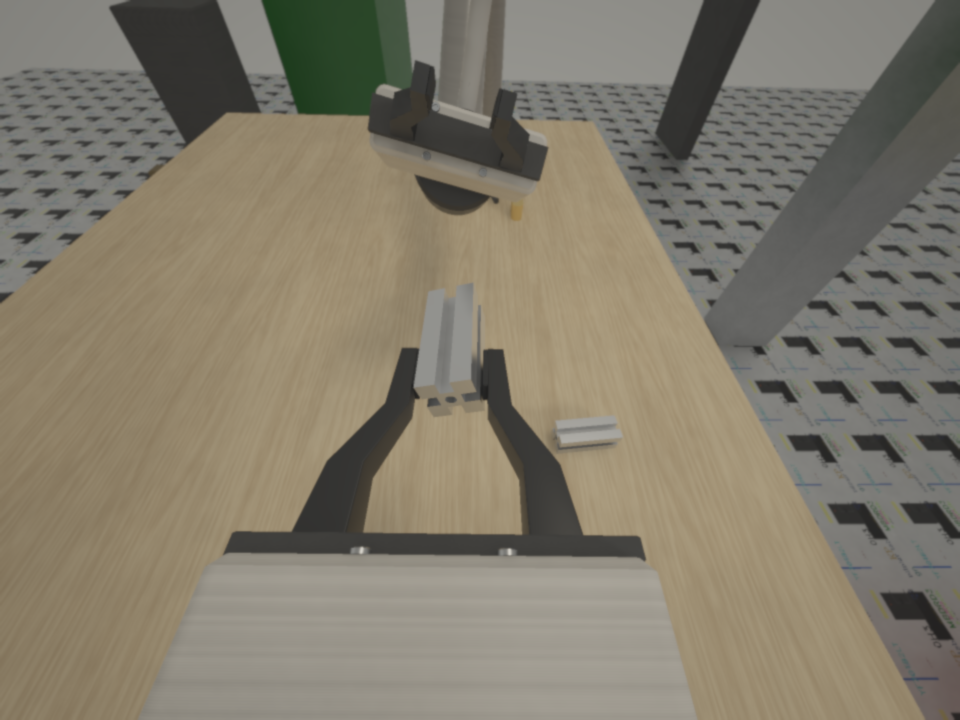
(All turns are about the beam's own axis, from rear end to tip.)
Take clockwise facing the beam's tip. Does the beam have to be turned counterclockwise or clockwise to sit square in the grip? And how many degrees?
counterclockwise, 15°

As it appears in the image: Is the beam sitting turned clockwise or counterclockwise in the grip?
counterclockwise
